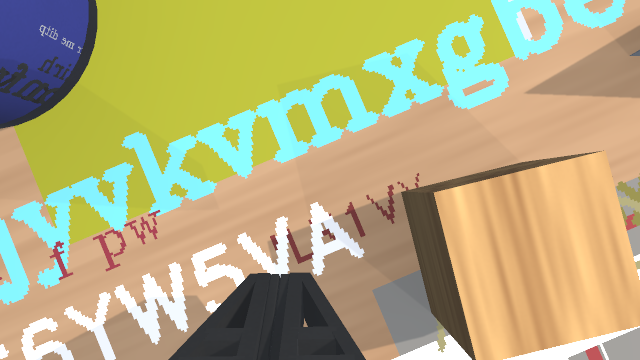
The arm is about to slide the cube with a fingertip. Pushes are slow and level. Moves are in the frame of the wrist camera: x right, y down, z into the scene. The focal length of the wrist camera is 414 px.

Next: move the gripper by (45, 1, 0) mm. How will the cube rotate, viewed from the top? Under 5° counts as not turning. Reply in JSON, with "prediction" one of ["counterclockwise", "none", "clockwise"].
{"prediction": "counterclockwise"}

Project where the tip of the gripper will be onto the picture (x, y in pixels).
(481, 294)

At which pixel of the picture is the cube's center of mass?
(503, 245)

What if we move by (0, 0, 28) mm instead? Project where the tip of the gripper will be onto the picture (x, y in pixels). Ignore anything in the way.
(290, 264)

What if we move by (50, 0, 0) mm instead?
(502, 290)

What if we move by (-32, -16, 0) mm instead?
(140, 217)

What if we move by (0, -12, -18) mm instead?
(272, 250)
